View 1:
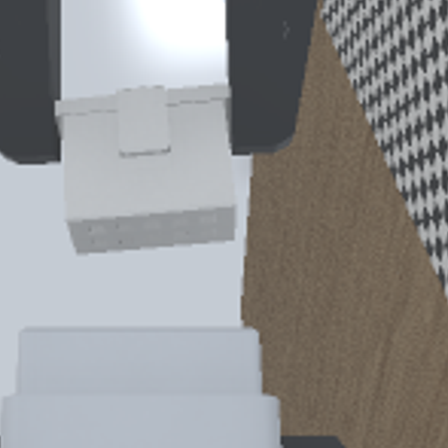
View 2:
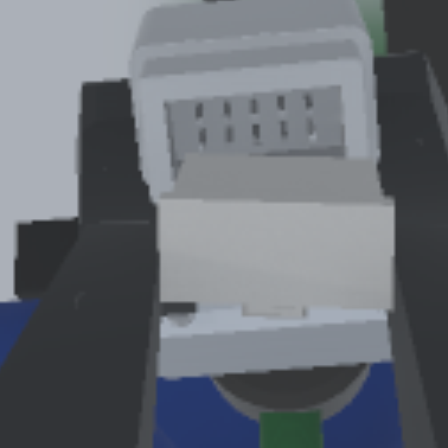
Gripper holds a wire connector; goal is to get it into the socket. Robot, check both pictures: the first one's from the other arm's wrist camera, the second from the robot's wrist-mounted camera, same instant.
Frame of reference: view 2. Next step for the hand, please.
Tilt the wire connector's tail end 3 deg right and 7 deg farther from the camera, pivoting on its leading end. Twist it 6 deg counterclockwise, as seen from its tail end. Shift the wire connector 0.2 cm left and 0.2 cm closer to the camera. Then slide it straight in.
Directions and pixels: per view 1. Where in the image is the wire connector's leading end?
(152, 231)
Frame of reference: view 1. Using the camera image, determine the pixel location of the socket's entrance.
(136, 345)
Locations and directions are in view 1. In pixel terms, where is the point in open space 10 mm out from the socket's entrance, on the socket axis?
(135, 256)
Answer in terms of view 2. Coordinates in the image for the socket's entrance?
(256, 134)
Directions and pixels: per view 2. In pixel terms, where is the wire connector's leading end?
(278, 197)
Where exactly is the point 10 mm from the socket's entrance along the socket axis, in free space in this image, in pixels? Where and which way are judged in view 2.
(257, 171)
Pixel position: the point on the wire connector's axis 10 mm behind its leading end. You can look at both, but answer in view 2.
(276, 232)
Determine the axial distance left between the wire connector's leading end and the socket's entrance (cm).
1.2
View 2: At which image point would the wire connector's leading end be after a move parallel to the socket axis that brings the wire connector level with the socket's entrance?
(274, 149)
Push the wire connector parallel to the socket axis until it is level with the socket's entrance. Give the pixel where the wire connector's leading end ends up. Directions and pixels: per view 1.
(154, 340)
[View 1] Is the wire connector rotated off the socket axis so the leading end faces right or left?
Right
